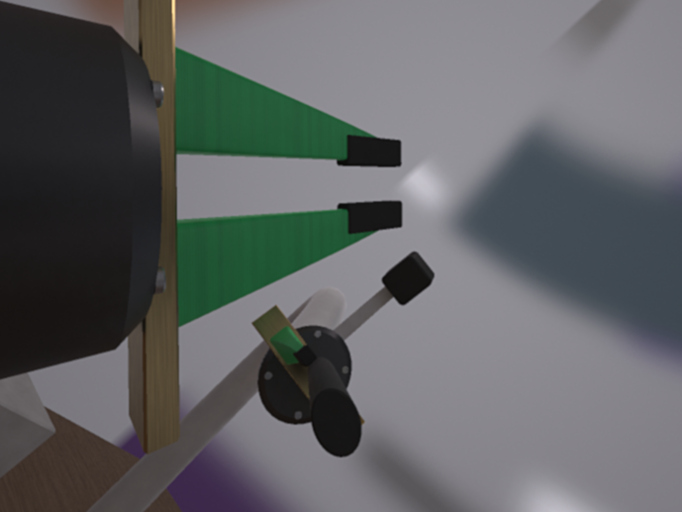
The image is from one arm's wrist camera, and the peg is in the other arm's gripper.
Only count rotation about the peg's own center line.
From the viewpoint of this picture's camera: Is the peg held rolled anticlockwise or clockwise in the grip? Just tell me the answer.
Clockwise
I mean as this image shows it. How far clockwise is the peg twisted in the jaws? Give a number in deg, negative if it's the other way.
+9
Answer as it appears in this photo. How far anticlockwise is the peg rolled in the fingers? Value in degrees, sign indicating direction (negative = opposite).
-9
